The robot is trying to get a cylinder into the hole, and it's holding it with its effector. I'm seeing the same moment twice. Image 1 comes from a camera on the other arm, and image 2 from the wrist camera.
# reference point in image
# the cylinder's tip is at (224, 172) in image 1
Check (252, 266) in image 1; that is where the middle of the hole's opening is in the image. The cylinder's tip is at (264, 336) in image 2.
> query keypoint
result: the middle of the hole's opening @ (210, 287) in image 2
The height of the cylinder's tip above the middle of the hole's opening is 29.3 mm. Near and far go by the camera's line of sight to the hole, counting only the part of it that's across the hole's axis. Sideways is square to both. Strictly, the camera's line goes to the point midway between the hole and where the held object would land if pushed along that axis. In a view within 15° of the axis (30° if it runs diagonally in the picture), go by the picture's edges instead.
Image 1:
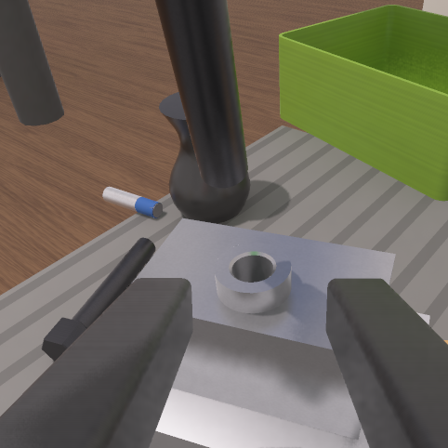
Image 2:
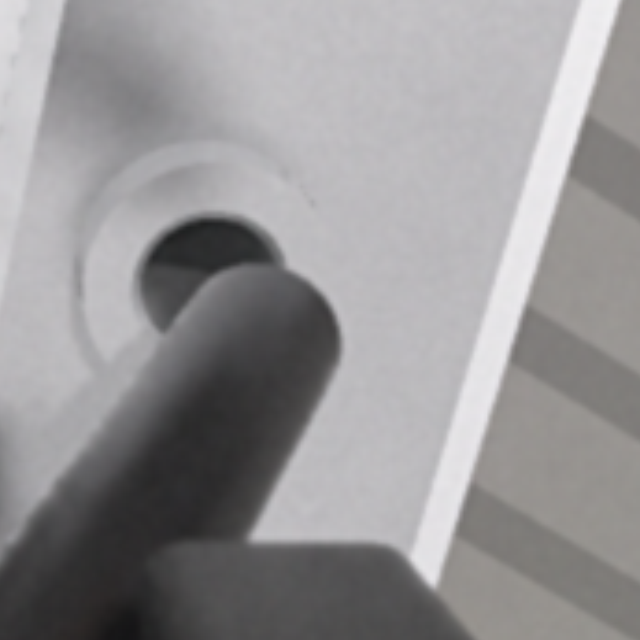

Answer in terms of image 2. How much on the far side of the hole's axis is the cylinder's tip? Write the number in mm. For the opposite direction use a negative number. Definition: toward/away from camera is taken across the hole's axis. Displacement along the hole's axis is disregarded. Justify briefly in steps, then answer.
Image 2: tip at (264, 336), hole at (210, 287)
Image 1: tip at (224, 172), hole at (252, 266)
Let g be the gap along the axis, d the offset away from image 2's camera, and s the offset to the right in image 2
s ≈ 2.3 mm
In image 2 it looks 4.7 mm out along the axis: 0.31 g + 0.95 d - 0.02 s = 4.7
In image 1 it looks 23.0 mm out along the axis: 0.76 g + 0.15 d + 0.63 s = 23.0
Solving: g = 29.3 mm, d = -4.6 mm
Answer: -4.6
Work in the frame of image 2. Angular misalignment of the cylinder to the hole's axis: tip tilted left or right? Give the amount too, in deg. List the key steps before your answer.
Tip at (264, 336)
30 mm back along its center line: (164, 493)
If it were straight, that would be at (335, 493)
The difference has a component of 157.2 px left
At about 16.84 px/mm, that's 157.2 / 16.84 = 9.3 mm
Its rear end leans asin(9.3 / 30) = 18° that way, so its tip points right
Answer: right, 18 degrees
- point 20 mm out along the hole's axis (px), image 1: (248, 206)
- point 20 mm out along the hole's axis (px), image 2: (241, 363)
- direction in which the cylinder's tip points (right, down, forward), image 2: [0.34, -0.40, 0.85]
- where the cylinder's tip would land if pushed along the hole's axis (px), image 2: (215, 228)
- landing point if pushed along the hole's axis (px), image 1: (234, 264)
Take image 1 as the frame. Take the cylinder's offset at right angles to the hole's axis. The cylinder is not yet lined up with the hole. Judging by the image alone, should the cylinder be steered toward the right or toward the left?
Toward the right
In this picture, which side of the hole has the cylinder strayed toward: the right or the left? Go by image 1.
It has strayed toward the left.
